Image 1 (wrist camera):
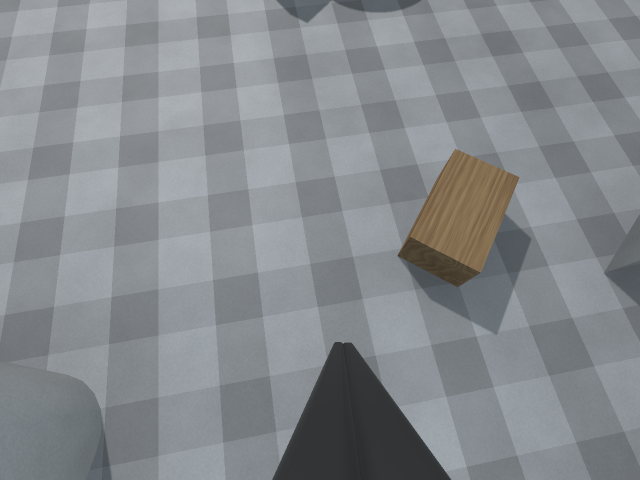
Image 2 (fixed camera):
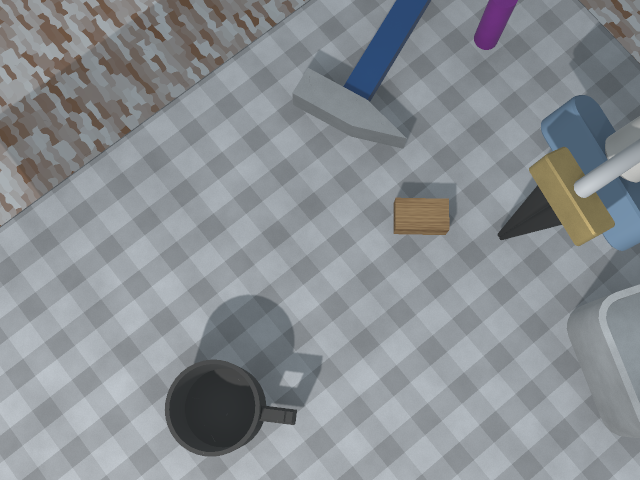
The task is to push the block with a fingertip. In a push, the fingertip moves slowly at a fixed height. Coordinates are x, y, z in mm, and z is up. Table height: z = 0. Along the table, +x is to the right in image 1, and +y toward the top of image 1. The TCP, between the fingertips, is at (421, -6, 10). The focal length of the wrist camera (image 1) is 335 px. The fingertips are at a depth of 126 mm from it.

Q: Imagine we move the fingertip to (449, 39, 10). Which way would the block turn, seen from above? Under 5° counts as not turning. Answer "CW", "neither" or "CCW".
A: CW
